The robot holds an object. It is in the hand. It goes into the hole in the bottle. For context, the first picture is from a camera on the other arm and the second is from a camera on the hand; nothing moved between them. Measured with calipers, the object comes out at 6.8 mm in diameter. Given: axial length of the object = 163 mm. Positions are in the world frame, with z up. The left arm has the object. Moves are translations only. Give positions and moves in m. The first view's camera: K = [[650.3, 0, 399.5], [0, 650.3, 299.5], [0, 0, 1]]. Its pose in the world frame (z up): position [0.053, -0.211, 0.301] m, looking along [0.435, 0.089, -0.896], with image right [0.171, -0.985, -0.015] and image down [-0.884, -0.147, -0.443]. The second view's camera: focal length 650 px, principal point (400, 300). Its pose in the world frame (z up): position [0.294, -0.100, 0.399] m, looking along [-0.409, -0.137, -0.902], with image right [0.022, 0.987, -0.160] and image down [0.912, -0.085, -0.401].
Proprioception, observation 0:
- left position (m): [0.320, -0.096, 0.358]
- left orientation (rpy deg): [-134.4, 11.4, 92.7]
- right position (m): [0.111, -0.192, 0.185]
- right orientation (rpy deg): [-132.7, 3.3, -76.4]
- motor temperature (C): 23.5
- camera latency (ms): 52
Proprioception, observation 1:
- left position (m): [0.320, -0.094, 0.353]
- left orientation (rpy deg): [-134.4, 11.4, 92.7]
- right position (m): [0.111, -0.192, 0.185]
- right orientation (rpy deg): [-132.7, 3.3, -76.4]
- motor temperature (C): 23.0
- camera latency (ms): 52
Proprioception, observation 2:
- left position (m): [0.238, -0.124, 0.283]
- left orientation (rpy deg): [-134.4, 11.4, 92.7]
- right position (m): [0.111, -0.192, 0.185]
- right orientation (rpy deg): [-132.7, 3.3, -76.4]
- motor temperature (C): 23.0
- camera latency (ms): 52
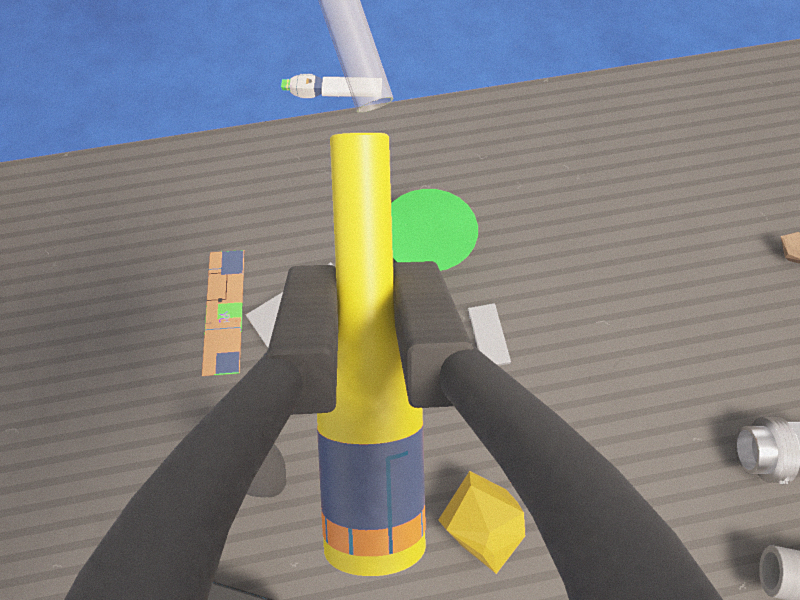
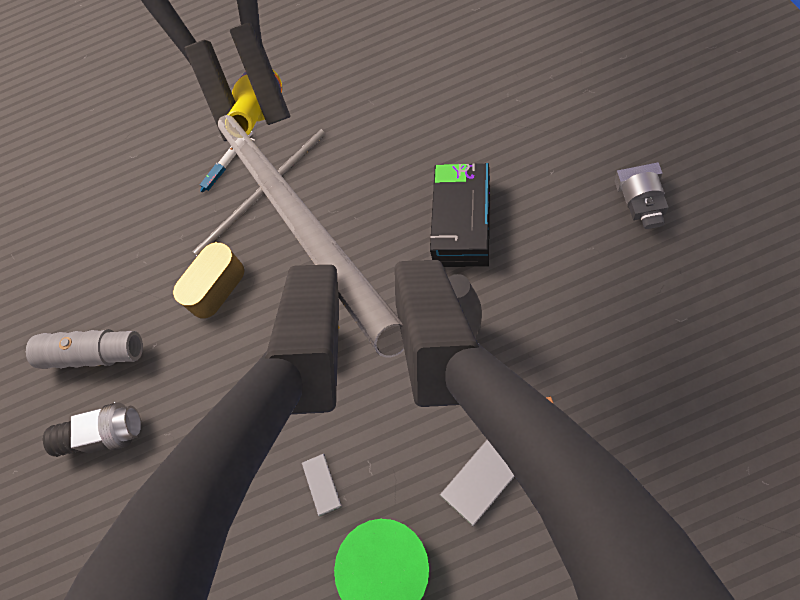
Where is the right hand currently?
[0.111, -0.192, 0.185]

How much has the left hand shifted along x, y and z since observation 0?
[-0.082, -0.028, -0.075]

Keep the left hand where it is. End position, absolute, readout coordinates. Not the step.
[0.238, -0.124, 0.283]
